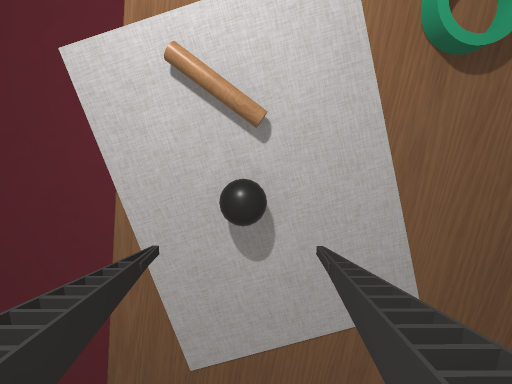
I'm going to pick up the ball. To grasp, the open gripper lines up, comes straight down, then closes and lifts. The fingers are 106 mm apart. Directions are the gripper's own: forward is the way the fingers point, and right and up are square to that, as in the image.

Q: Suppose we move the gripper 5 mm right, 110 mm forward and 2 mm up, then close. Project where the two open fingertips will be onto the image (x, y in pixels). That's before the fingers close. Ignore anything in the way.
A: [202, 207] and [294, 208]

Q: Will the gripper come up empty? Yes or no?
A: No
